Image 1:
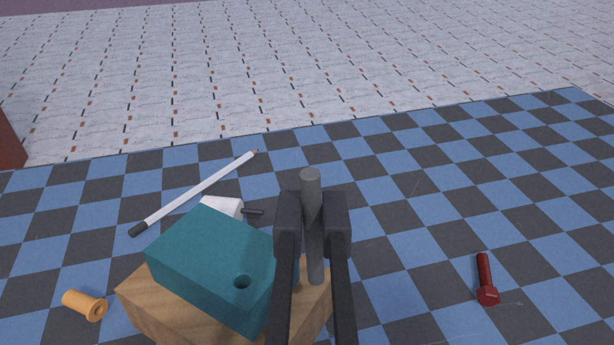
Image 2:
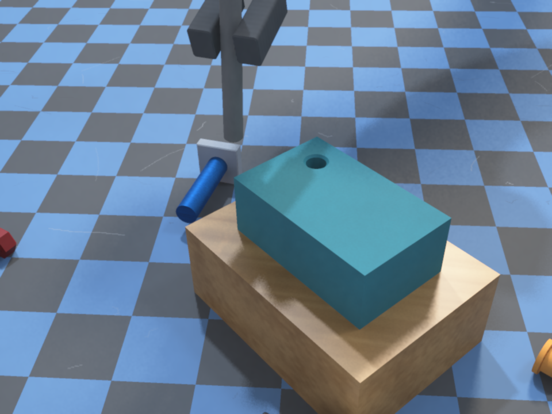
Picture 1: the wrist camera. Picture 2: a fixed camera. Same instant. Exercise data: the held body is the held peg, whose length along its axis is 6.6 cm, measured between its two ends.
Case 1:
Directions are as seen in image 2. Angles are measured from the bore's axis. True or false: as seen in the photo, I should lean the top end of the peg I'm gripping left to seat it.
True

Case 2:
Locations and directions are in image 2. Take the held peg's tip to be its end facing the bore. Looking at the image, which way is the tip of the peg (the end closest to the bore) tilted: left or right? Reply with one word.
left

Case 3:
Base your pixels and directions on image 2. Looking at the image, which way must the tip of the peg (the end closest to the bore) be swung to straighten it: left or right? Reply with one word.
right

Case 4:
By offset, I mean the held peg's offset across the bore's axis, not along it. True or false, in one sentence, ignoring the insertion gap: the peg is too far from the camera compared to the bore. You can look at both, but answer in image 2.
True, it is too far from the camera.

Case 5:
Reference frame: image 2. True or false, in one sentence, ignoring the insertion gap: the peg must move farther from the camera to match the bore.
False, it must not move farther from the camera.

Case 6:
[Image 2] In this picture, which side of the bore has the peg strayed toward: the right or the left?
It has strayed toward the left.

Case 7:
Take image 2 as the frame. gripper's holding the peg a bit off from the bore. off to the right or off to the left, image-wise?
to the left
